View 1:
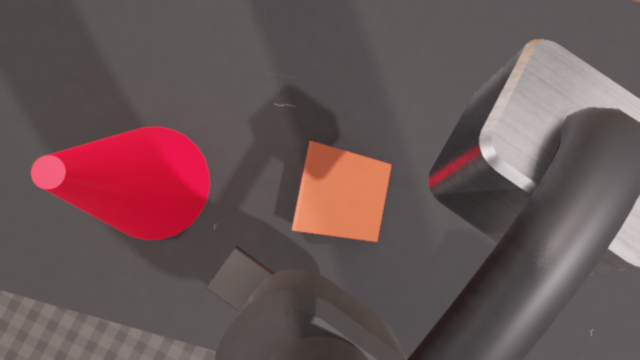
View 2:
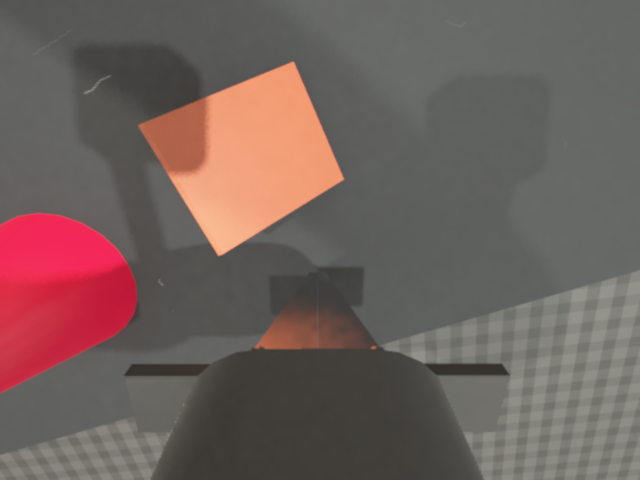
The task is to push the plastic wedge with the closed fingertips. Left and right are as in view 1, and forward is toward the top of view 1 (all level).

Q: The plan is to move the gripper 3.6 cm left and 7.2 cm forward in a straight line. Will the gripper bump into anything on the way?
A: Yes.
